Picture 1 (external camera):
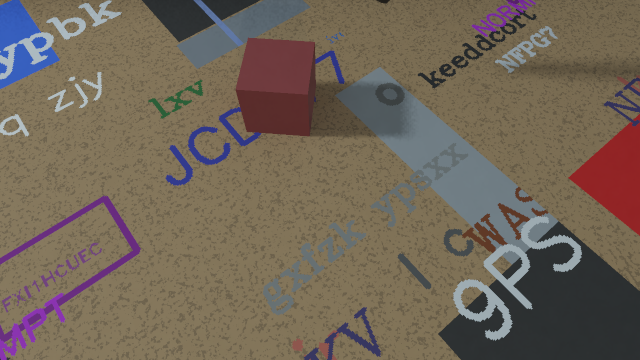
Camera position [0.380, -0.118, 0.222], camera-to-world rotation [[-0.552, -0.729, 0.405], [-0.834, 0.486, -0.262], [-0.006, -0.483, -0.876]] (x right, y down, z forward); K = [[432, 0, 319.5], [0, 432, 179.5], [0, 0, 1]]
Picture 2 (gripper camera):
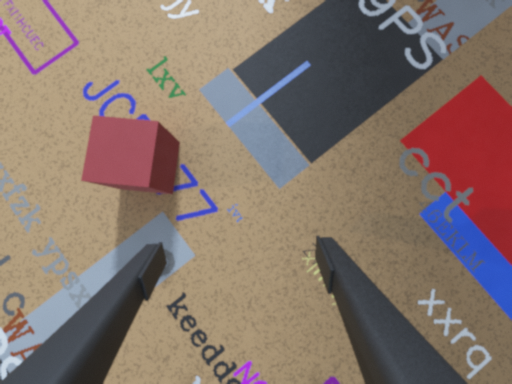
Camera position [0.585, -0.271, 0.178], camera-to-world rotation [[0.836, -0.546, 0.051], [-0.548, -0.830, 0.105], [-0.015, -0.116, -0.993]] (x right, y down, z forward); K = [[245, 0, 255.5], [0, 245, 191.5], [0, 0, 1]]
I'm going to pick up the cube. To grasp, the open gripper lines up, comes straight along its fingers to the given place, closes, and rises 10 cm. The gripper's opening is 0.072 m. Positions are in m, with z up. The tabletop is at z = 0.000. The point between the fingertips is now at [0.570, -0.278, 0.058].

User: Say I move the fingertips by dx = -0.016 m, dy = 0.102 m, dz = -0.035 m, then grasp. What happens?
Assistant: It's held firmly, and lifts cleanly.

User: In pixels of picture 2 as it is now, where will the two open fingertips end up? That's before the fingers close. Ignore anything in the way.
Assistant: [86, 126] and [194, 122]
